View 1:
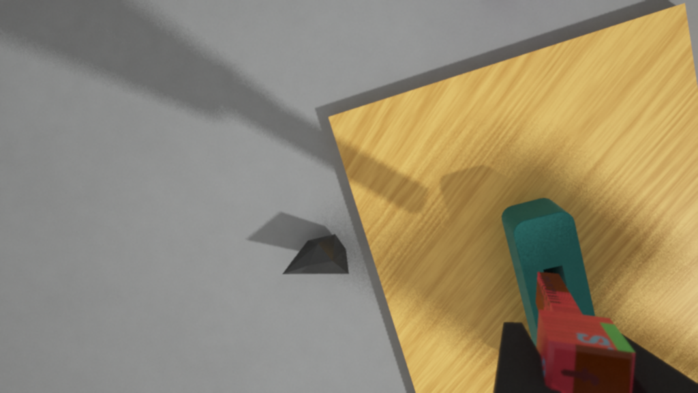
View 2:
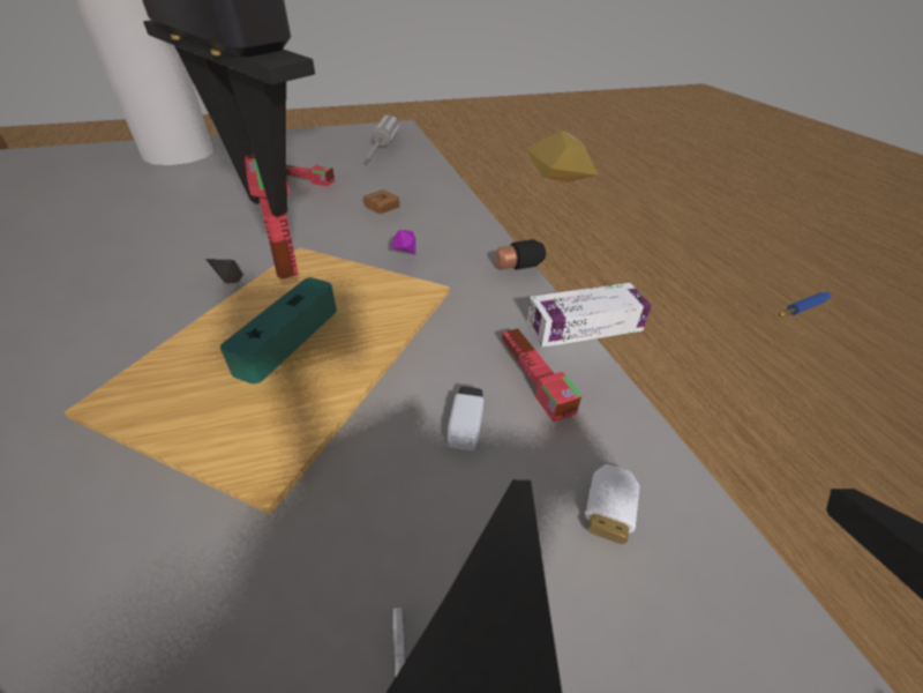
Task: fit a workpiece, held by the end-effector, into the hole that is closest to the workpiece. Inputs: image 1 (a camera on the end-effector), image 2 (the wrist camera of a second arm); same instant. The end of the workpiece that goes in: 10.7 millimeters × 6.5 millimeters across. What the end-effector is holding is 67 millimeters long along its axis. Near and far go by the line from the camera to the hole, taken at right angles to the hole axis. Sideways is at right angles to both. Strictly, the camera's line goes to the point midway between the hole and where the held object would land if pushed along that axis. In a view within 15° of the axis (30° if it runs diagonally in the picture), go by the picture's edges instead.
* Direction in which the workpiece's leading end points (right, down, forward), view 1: [0.31, -0.08, 0.95]
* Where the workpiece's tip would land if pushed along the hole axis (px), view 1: (535, 272)
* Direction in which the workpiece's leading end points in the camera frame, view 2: [0.03, 0.88, 0.47]
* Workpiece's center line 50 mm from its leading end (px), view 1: (573, 349)
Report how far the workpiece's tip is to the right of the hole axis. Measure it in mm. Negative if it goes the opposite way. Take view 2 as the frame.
-0.6
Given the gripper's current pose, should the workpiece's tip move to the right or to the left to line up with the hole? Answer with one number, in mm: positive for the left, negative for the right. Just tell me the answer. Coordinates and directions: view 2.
-0.6
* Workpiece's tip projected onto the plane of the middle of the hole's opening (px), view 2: (292, 293)
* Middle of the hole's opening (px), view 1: (555, 280)
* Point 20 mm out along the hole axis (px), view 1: (576, 307)
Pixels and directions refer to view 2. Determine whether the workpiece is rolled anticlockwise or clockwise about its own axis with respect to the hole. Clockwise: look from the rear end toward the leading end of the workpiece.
Clockwise
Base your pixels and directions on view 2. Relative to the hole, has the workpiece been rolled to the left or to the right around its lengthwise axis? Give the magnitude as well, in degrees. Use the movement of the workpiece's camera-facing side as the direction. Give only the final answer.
Left, 17.1 deg
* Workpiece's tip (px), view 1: (547, 288)
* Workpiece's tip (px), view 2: (287, 275)
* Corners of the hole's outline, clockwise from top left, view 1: (543, 269), (562, 265), (568, 292), (549, 296)
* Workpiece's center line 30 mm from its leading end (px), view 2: (277, 225)
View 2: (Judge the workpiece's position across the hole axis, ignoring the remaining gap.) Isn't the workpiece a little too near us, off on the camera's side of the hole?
No
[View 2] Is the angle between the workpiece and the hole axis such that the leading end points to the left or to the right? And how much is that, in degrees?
Left, 2.8 deg
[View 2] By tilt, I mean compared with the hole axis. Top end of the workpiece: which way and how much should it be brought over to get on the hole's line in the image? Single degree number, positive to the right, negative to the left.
-2.8°
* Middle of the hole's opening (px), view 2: (295, 300)
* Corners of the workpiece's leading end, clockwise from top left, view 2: (276, 277), (292, 272), (298, 274), (282, 279)
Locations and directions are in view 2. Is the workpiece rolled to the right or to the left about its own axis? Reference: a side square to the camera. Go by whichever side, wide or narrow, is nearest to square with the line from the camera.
Right
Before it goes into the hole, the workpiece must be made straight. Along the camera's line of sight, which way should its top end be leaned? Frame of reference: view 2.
Toward the camera
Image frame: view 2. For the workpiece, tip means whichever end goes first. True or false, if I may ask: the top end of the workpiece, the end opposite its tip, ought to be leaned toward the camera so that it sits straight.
True
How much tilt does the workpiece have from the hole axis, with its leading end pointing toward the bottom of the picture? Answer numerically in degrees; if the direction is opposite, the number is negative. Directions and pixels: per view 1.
8.4
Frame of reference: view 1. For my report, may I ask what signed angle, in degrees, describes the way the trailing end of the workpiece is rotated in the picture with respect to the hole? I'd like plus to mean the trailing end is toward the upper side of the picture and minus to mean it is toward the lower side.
+8.4°
